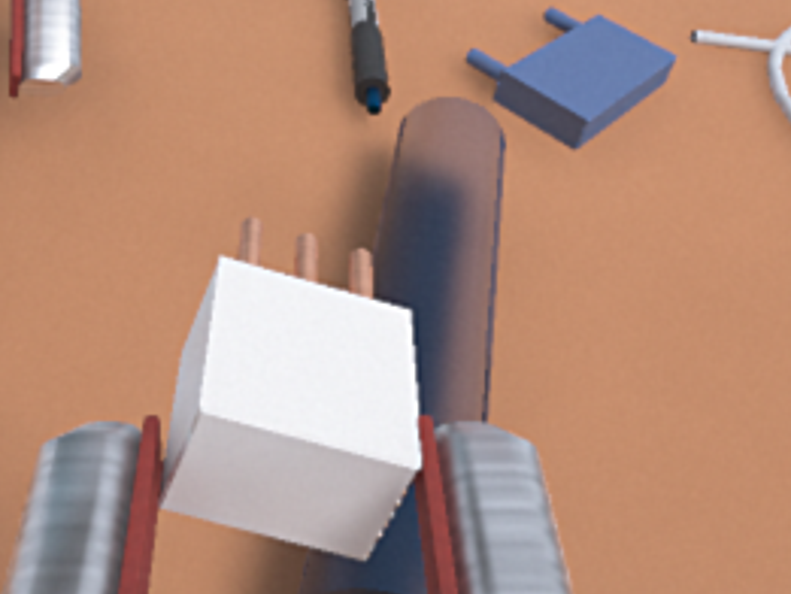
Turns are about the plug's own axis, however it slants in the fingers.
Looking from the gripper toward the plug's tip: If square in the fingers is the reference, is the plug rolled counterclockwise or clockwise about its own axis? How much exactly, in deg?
clockwise, 18.7 degrees
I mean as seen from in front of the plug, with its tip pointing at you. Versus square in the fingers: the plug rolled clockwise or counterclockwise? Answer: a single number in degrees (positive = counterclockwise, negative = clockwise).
+18.7
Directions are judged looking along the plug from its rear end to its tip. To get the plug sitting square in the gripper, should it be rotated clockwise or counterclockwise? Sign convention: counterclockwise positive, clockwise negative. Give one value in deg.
+18.7
